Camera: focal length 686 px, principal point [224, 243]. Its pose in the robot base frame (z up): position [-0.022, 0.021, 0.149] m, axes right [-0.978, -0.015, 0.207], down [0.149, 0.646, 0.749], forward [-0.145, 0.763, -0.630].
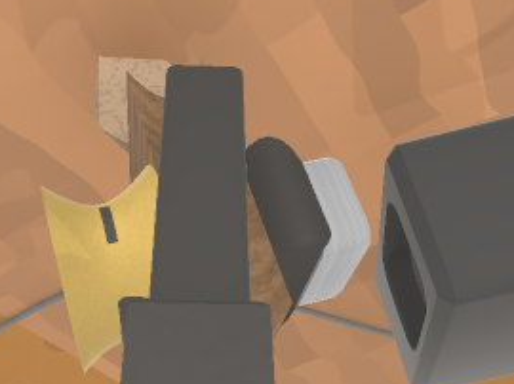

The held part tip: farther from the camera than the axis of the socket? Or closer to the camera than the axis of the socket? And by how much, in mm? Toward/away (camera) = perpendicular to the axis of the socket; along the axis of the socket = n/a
11.5 mm closer

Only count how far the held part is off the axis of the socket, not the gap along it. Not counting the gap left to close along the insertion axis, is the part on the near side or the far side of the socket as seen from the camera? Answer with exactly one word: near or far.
near

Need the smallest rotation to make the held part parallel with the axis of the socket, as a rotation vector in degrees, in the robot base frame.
[-1, 9, 13]

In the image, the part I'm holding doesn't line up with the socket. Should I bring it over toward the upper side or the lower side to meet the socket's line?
lower

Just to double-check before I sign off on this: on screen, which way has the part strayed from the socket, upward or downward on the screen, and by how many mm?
Upward, 13.1 mm

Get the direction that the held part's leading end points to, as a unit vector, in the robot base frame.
[-0.99, 0.02, -0.10]

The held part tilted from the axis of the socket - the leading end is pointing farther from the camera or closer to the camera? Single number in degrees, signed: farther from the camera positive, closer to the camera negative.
16

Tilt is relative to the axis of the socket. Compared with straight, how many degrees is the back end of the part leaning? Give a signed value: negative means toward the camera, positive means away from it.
-16°

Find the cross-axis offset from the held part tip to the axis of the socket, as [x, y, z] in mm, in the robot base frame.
[-3.2, 16.7, 4.0]

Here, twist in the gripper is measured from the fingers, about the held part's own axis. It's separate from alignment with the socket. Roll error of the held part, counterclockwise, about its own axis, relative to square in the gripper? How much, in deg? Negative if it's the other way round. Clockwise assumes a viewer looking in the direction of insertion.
-10

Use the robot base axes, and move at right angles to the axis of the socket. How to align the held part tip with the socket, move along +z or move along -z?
+z

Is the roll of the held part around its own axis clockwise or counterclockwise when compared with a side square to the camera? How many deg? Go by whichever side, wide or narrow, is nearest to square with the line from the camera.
25° counterclockwise

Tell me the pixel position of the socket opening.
[402, 279]

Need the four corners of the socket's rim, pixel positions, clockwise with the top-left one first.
[389, 193], [428, 298], [413, 356], [382, 264]

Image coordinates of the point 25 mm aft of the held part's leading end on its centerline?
[216, 256]

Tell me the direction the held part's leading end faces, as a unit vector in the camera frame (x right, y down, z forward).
[0.95, -0.21, 0.22]

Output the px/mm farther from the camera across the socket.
0.9

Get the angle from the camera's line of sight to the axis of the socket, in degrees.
79

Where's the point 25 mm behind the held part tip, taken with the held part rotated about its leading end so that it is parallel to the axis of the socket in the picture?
[214, 258]

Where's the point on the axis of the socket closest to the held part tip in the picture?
[346, 292]

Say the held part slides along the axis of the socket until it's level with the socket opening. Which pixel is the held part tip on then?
[397, 215]
